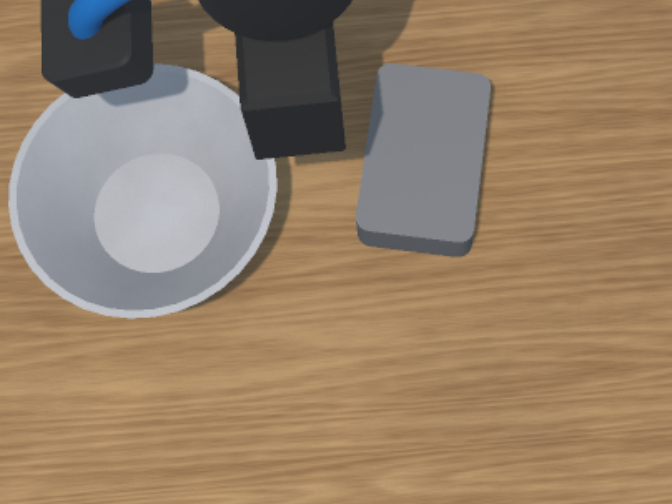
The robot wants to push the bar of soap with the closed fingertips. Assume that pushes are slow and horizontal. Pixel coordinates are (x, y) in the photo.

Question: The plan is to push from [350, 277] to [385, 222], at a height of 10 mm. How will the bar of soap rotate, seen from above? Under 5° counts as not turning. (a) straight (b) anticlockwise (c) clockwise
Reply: a
